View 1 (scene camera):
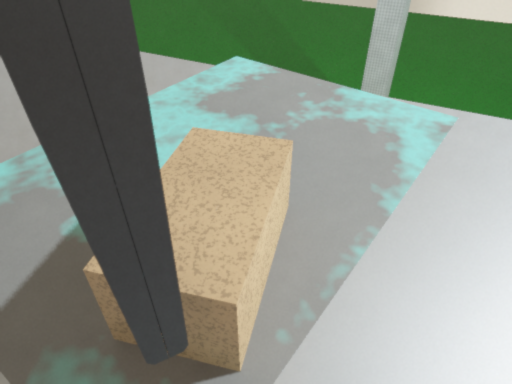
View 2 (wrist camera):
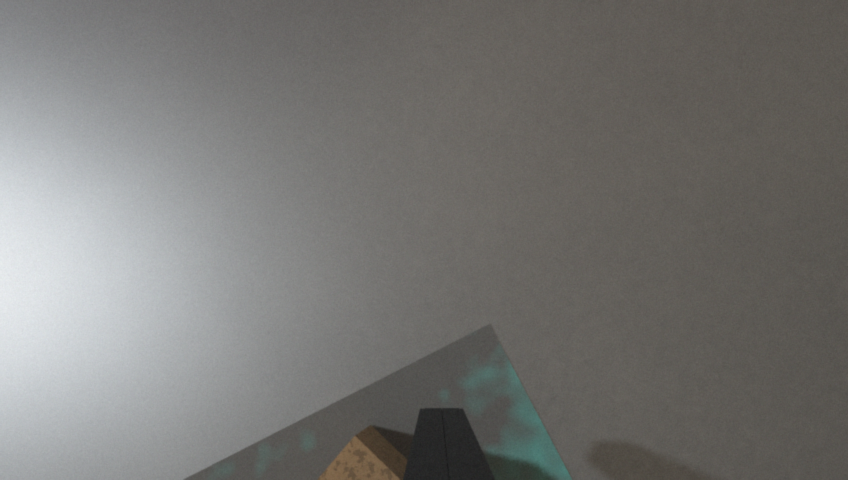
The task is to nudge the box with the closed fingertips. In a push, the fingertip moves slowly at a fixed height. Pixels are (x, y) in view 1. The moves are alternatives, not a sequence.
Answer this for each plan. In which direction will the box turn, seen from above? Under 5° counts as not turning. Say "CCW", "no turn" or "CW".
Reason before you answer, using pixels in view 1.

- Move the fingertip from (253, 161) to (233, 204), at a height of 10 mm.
Center of mass: (212, 229)
The line of the push goes through the center of mass.
That leaves almost no lever to turn it.
Answer: no turn

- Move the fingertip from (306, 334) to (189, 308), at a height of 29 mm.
Center of mass: (212, 229)
Looking along the push, its line passes 43 mm left of the center of mass.
Pushing on the left turns it clockwise.
Answer: CW

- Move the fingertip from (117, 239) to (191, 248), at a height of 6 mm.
Center of mass: (212, 229)
Looking along the push, its line passes 1 mm left of the center of mass.
That leaves almost no lever to turn it.
Answer: no turn

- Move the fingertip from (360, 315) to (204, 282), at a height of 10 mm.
Center of mass: (212, 229)
Looking along the push, its line passes 19 mm left of the center of mass.
Pushing on the left turns it clockwise.
Answer: CW

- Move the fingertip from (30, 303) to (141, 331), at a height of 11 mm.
Center of mass: (212, 229)
Looking along the push, its line passes 45 mm right of the center of mass.
Pushing on the right turns it counterclockwise.
Answer: CCW
